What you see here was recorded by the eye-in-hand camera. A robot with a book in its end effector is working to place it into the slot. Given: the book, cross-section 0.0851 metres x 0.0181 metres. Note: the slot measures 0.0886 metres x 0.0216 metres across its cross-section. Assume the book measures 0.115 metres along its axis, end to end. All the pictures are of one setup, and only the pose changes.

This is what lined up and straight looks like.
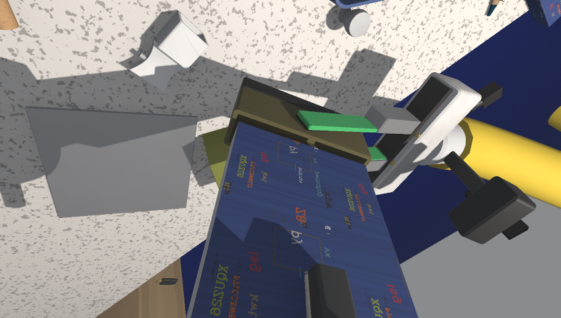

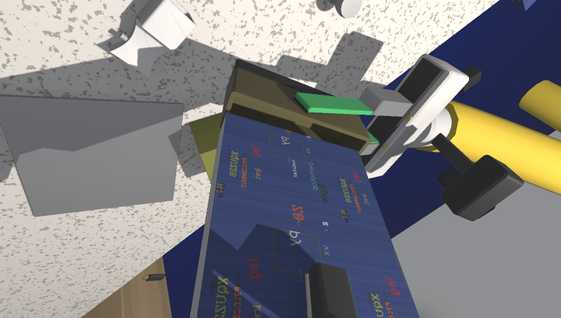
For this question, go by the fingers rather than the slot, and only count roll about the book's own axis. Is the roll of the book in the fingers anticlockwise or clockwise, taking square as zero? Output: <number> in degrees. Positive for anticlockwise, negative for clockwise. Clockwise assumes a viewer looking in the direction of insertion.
0

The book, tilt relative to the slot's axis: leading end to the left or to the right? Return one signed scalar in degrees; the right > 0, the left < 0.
1

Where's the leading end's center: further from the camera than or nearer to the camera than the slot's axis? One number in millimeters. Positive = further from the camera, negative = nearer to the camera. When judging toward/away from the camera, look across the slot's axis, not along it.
1
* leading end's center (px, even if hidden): (291, 143)
